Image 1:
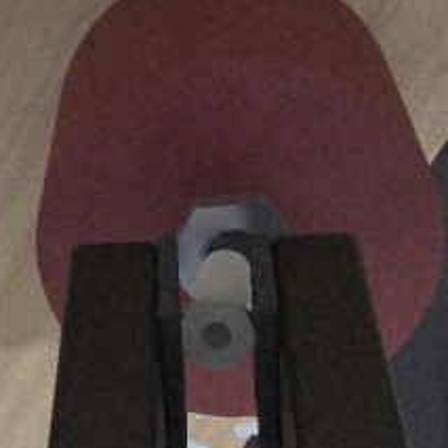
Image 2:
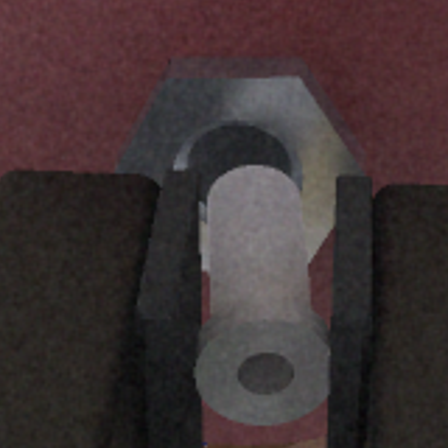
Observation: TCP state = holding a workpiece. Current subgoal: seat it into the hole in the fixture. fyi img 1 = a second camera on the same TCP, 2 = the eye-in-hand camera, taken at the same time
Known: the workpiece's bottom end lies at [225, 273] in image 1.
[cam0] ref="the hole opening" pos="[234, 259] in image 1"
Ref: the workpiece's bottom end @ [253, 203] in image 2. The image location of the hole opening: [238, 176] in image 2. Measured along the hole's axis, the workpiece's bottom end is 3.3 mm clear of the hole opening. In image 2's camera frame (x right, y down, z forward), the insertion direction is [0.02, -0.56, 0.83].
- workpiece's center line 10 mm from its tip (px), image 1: [220, 310]
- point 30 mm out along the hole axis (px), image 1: [248, 403]
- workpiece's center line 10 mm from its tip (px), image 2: [260, 302]
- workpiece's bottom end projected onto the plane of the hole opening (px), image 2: [256, 177]
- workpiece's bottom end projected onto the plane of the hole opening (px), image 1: [224, 259]

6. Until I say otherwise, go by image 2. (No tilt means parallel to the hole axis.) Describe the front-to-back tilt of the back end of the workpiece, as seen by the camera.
Leaning away from the camera

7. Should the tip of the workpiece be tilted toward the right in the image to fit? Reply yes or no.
yes

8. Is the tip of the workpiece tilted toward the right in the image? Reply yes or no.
no
